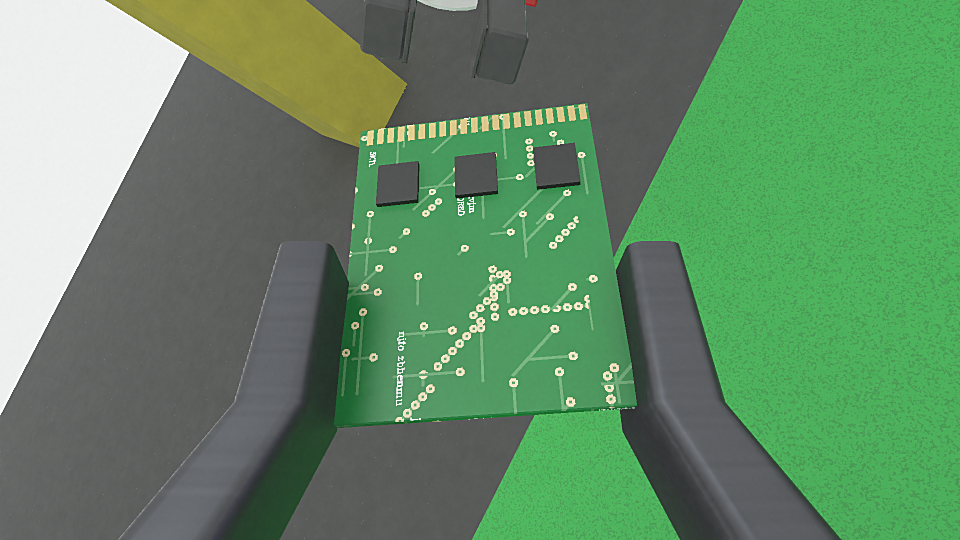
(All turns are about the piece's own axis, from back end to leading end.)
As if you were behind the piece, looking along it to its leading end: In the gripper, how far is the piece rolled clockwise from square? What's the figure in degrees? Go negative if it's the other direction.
-7.9
